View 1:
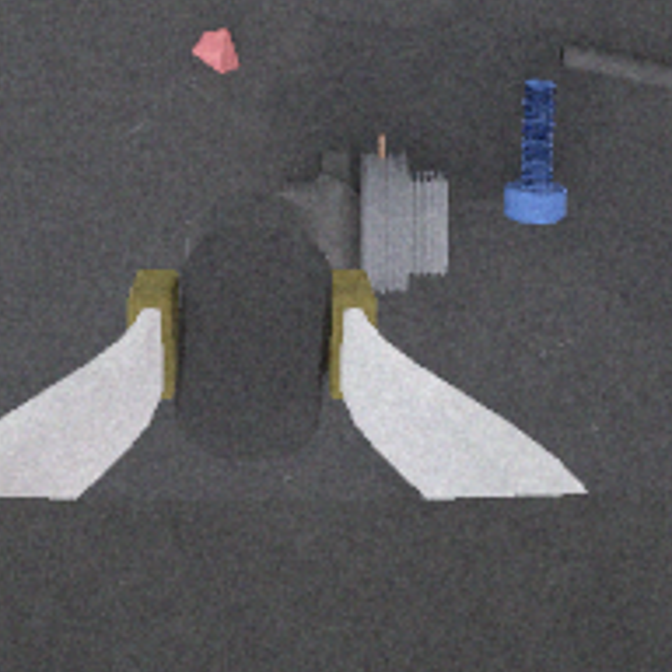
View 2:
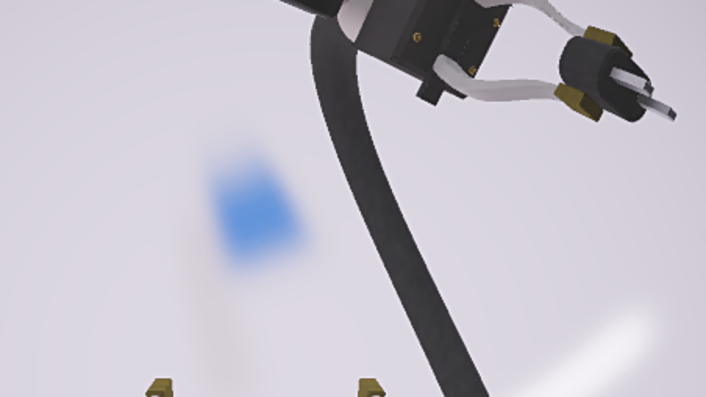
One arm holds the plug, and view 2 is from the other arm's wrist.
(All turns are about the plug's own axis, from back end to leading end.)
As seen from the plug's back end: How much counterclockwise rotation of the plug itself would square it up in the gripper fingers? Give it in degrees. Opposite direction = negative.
4
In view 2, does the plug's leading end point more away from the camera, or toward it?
toward
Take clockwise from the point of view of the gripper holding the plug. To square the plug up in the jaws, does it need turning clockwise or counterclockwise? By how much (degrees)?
counterclockwise, 4°
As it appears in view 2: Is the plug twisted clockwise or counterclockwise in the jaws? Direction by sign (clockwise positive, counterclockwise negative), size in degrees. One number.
-4
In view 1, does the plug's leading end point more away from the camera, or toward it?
away
